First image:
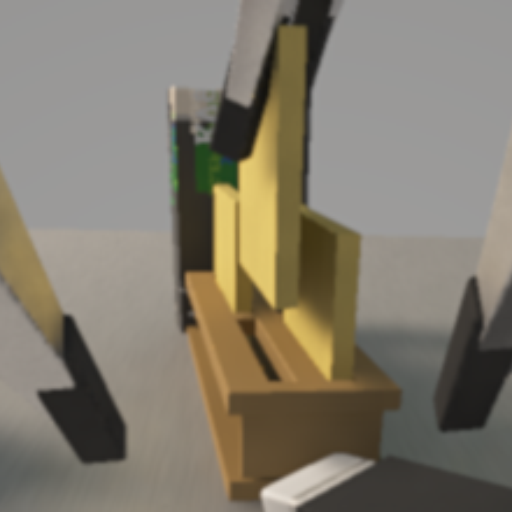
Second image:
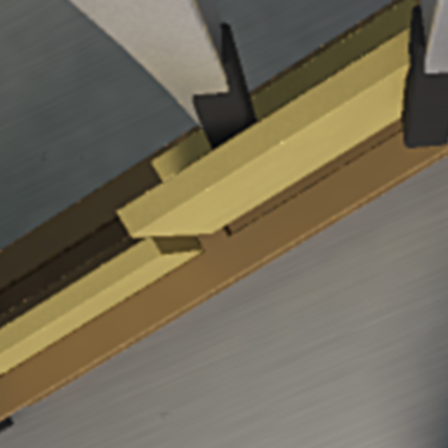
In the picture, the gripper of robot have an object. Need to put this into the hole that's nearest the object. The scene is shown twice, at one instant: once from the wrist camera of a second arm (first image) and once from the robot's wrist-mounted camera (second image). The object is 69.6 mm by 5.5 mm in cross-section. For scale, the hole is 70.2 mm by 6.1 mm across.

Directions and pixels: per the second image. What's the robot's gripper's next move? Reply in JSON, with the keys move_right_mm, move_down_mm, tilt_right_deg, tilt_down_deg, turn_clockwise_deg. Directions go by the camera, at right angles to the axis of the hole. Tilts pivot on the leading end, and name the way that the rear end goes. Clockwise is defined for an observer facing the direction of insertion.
{"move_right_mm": 0.4, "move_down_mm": 0.3, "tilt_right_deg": 0, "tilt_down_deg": 0, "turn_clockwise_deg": 0}

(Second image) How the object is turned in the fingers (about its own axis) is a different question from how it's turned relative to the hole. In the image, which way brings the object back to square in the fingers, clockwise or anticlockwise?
clockwise

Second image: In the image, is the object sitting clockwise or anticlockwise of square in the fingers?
anticlockwise
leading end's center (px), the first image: (264,282)
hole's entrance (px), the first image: (262,345)
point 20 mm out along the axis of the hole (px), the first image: (263,270)
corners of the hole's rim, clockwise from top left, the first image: (237,318), (256,318), (294,380), (270,381)
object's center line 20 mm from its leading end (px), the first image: (265,201)
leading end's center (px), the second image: (323,151)
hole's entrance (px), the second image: (332,158)
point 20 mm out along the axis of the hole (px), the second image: (323,151)
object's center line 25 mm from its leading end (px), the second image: (310,140)
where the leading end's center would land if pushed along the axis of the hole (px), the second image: (330,157)
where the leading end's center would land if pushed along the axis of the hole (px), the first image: (263,345)
